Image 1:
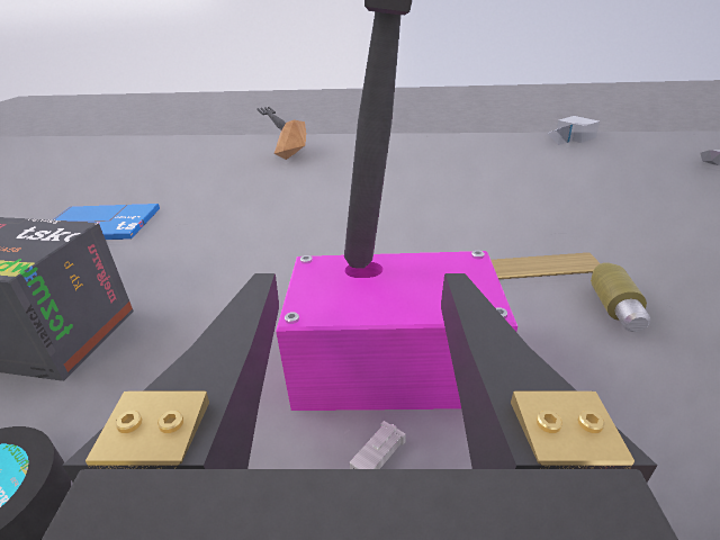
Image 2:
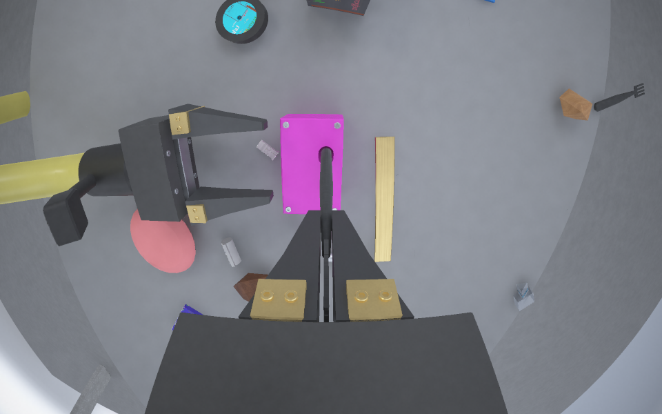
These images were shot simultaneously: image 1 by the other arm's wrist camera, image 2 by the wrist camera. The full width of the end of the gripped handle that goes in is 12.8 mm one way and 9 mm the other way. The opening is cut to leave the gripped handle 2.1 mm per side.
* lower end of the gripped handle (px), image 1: (357,265)
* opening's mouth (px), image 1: (363,269)
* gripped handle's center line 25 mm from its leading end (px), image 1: (363,213)
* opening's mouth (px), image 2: (325,155)
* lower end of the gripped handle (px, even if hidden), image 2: (326,153)
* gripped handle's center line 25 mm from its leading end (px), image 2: (326,165)
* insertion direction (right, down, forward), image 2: [0.03, -0.41, 0.91]
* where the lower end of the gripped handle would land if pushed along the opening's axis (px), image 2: (326,152)
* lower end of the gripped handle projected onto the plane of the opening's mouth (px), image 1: (357,269)
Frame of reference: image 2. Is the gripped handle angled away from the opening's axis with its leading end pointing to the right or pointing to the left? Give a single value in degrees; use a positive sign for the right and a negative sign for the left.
-1
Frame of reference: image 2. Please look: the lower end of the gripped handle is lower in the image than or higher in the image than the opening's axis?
higher
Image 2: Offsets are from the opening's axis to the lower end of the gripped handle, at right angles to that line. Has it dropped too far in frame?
No
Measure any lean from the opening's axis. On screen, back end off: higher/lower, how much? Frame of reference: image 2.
Lower, 9°
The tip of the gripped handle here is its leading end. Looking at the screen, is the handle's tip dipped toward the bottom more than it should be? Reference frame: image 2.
No
